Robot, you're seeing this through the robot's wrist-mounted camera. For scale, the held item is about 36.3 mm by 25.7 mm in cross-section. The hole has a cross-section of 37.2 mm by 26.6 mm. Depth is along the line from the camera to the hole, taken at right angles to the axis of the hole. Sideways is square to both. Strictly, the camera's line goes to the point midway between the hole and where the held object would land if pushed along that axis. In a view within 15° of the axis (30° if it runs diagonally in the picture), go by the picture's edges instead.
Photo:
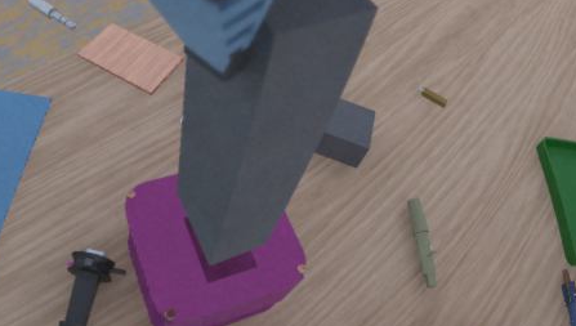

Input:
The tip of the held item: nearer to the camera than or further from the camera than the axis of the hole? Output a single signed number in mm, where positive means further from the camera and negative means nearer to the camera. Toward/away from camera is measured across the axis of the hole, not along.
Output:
-7.1
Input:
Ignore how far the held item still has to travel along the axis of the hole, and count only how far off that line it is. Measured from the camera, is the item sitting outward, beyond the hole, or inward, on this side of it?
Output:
Inward
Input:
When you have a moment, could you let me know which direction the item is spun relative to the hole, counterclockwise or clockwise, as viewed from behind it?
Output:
Counterclockwise
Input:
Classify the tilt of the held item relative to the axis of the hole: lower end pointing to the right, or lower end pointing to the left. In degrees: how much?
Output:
Right, 1°
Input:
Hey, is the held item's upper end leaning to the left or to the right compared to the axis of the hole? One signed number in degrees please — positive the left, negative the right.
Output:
1
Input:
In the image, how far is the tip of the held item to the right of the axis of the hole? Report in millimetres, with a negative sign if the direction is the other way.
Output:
-3.5
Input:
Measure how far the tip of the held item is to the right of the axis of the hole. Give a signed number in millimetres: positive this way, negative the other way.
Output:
-3.5
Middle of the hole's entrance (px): [219, 242]
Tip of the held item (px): [220, 217]
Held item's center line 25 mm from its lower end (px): [228, 190]
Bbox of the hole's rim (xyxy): [183, 204, 257, 283]
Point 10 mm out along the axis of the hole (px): [222, 234]
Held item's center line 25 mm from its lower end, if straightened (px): [230, 189]
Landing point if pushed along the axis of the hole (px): [208, 252]
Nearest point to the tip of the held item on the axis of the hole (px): [233, 206]
